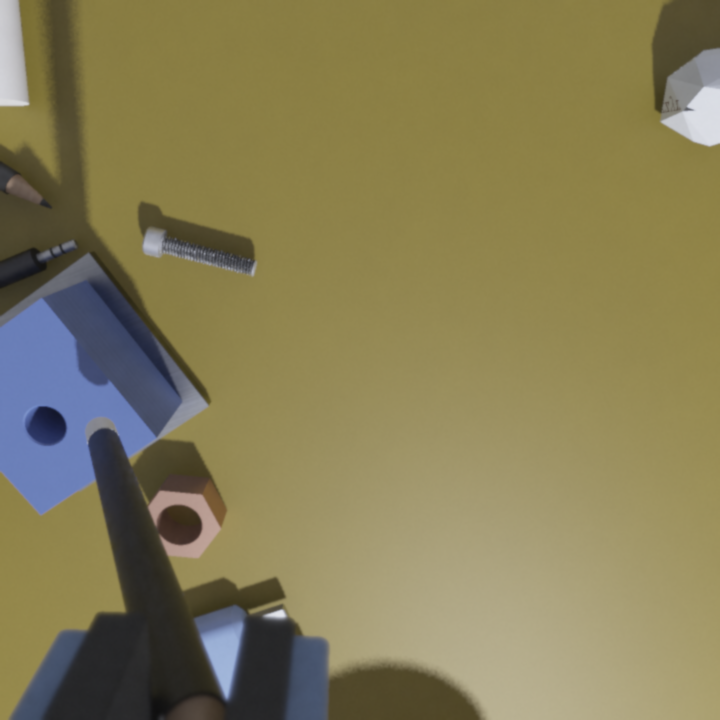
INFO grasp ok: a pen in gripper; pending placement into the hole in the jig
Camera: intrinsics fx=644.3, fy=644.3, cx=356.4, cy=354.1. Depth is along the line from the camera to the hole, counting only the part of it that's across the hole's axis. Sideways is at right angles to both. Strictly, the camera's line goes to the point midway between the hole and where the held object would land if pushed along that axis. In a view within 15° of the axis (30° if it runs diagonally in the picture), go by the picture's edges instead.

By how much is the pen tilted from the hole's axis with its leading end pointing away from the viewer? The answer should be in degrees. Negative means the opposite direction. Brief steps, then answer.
Leading end at (100, 429)
50 mm back along its center line: (118, 487)
If it were straight, that would be at (13, 520)
The difference has a component of 80.2 px toward the viewer
At about 4.27 px/mm, that's 80.2 / 4.27 = 18.8 mm
Its back end leans asin(18.8 / 50) = 22° that way, so its leading end points away from the viewer
So: 22

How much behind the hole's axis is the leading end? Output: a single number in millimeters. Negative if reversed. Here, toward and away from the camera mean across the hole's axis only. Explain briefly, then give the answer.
Leading end at (100, 429), hole at (44, 425)
Gap along the axis ≈ 11.1 mm
Pushed straight in, it lands at (113, 415)
Its miss has a component of 53.9 px toward the viewer
Scale that way ≈ 3.07 px/mm
Offset = 53.9 / 3.07 = 17.6 mm
So: -17.6

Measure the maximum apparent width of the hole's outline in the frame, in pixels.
43 px

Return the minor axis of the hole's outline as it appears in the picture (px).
37 px

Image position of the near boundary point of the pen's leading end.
(107, 421)

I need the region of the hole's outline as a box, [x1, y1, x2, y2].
[24, 406, 65, 444]

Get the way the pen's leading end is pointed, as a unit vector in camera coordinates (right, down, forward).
[-0.43, -0.14, 0.89]

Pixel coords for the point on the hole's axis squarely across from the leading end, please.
(27, 440)
